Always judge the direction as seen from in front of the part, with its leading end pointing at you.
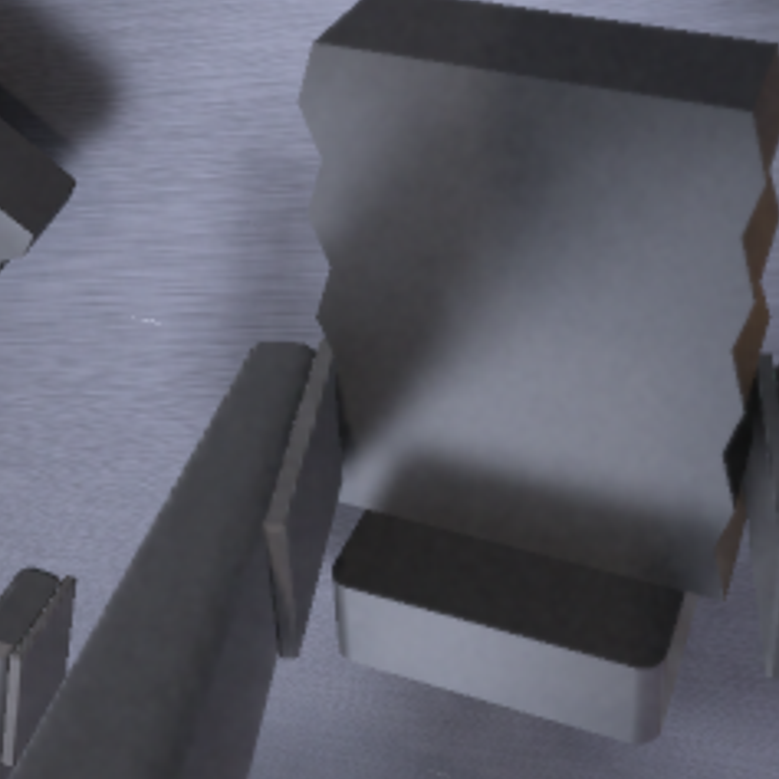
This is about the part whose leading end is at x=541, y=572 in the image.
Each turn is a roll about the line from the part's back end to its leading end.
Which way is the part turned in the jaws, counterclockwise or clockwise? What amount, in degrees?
Counterclockwise, 16°
